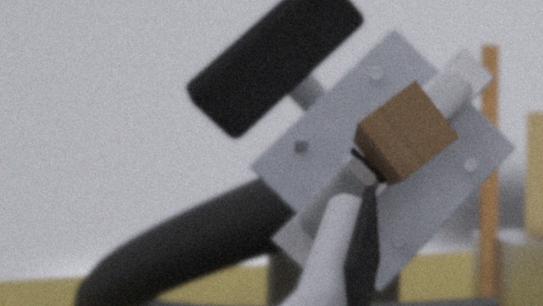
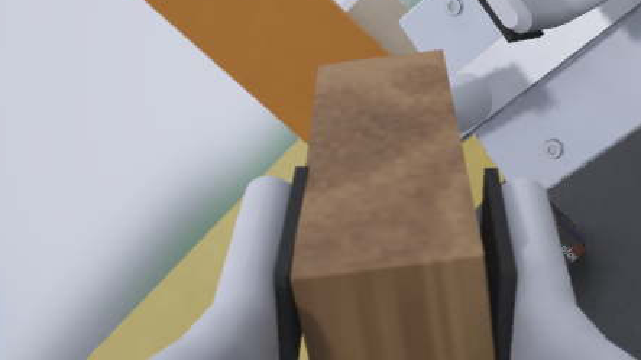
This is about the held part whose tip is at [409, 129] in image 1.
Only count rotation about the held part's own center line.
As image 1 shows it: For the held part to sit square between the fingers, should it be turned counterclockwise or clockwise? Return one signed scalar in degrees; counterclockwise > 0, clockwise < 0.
8

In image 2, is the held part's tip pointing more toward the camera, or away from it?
Away

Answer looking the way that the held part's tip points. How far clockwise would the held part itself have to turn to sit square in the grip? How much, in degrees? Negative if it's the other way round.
8

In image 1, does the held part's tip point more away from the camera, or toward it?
Toward
